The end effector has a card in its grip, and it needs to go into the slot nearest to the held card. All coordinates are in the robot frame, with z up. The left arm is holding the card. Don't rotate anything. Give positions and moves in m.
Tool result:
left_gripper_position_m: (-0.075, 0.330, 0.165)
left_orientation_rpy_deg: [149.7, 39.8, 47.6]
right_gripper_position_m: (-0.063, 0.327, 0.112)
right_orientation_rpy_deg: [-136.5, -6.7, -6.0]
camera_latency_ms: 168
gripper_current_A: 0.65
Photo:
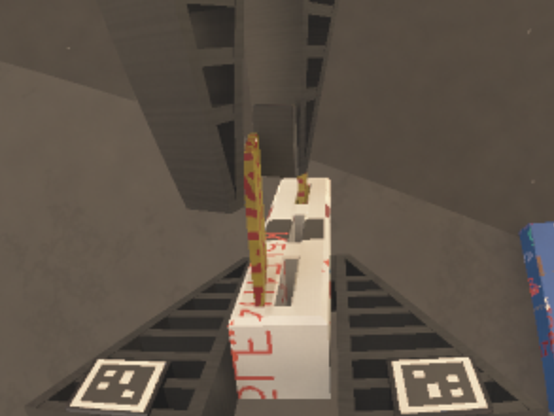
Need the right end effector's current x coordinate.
-0.063 m
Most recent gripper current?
0.65 A
